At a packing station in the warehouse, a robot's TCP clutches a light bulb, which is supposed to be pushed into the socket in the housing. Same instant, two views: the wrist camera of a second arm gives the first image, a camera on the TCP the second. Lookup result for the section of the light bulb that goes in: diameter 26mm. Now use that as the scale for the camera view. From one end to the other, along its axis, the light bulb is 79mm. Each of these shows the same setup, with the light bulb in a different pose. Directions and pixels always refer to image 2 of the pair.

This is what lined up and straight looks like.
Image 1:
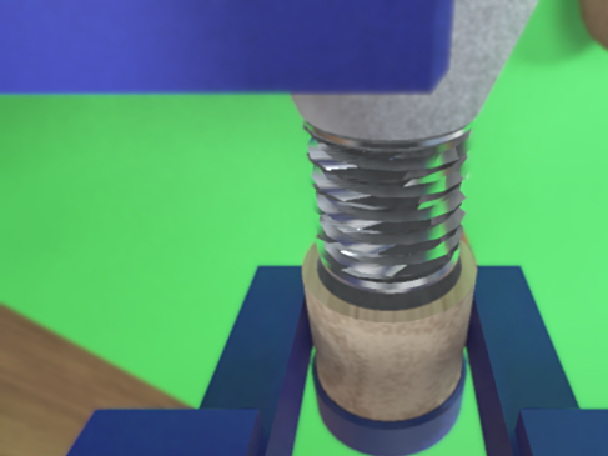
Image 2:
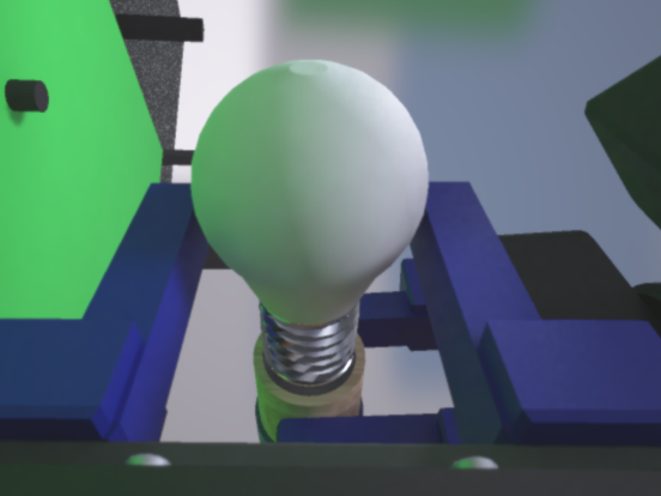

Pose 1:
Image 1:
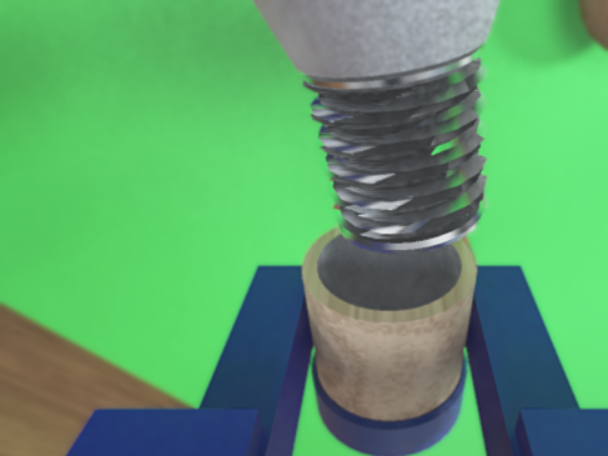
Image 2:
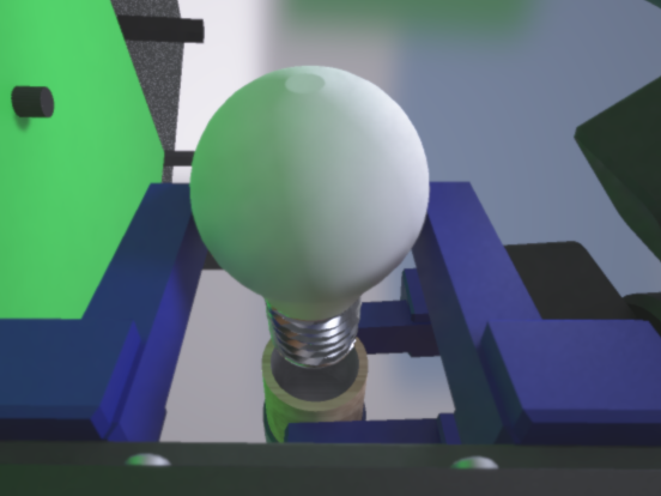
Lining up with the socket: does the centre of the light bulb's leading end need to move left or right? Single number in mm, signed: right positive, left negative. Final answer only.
0.3
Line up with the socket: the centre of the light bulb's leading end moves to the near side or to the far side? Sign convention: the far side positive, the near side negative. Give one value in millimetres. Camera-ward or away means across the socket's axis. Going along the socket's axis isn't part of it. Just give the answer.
-3.7
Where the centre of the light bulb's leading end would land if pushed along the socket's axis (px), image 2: (313, 350)

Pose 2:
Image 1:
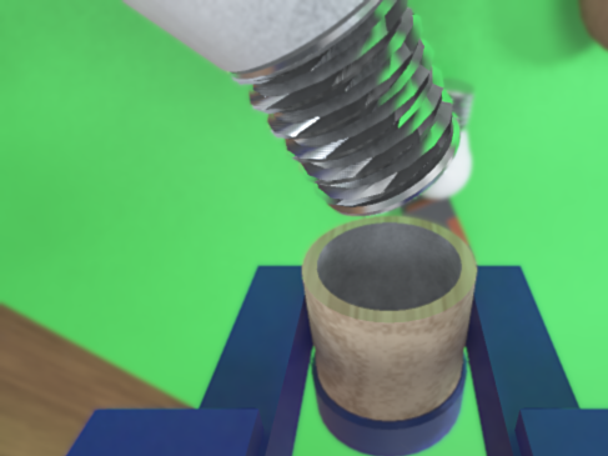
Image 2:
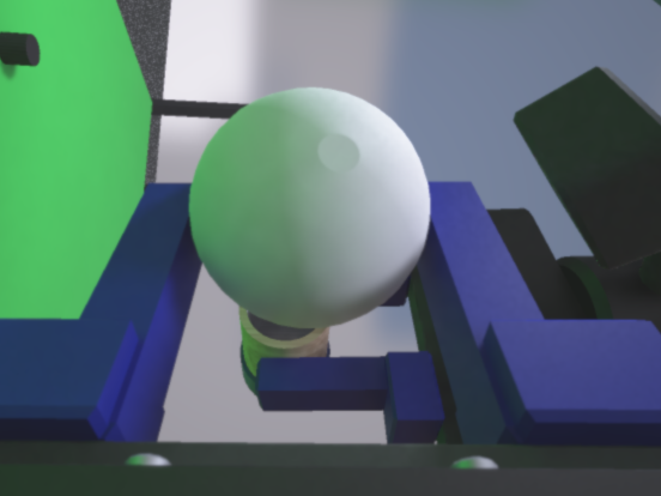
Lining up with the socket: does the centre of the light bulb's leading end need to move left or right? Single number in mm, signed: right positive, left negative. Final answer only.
3.6
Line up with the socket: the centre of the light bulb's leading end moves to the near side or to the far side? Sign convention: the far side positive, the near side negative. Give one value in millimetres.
-0.3
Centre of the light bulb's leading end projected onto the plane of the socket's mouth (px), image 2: (274, 306)

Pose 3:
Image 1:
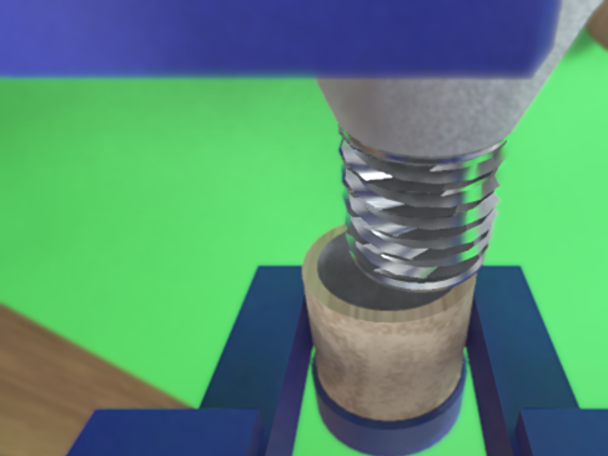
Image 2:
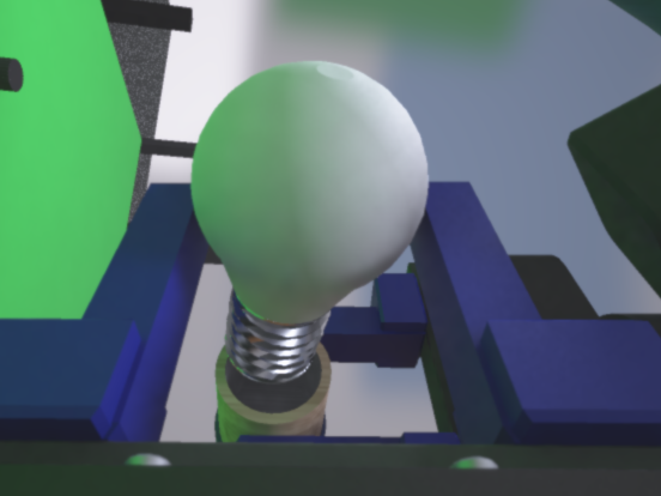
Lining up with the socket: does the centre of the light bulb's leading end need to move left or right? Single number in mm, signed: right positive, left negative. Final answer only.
1.4
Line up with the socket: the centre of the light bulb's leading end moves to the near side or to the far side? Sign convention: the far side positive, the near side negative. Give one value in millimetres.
-5.2
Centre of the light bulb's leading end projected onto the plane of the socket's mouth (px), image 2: (269, 351)

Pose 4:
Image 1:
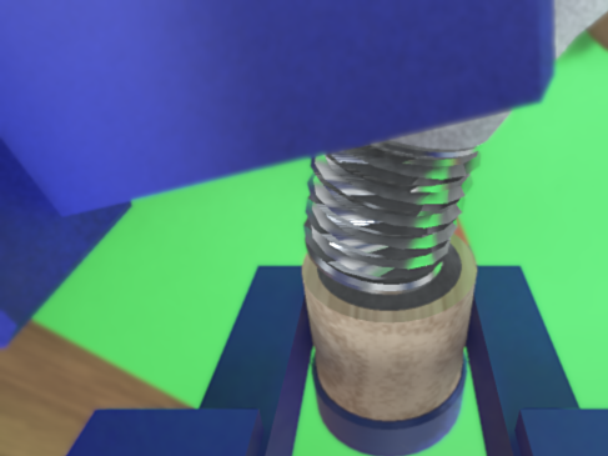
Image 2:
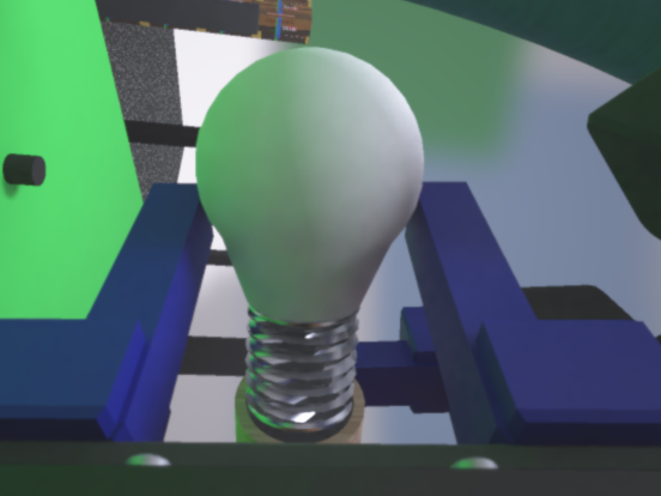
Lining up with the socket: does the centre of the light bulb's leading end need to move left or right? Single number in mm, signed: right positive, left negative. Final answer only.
0.0
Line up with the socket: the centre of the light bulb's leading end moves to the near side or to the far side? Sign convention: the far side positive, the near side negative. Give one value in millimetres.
2.9
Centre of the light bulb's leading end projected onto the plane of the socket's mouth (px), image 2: (299, 406)
